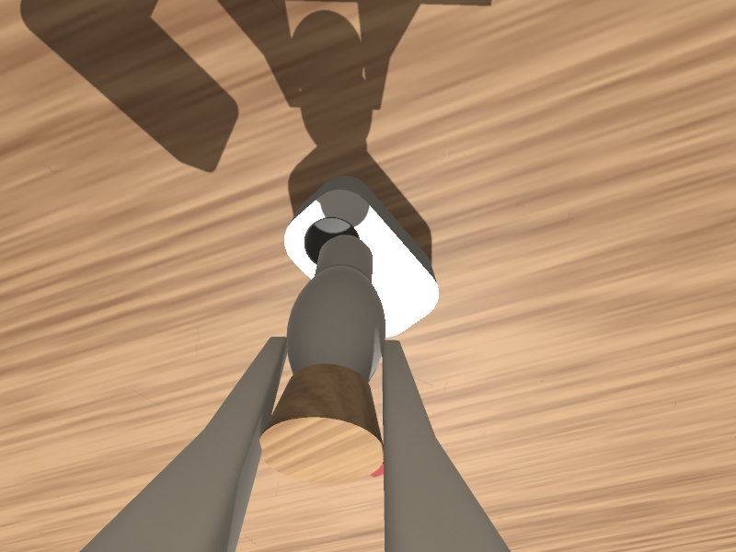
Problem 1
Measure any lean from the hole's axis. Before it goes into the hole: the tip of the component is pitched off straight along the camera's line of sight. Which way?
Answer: Toward the lens
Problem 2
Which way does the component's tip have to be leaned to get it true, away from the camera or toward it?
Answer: Away
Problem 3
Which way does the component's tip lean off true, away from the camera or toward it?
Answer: Toward
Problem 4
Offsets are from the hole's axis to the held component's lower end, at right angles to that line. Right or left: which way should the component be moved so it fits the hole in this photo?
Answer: left
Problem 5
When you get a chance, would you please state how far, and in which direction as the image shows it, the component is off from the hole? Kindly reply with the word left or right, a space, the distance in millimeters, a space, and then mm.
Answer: right 6 mm
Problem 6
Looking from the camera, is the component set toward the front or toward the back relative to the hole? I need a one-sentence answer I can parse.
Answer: It is set toward the front.
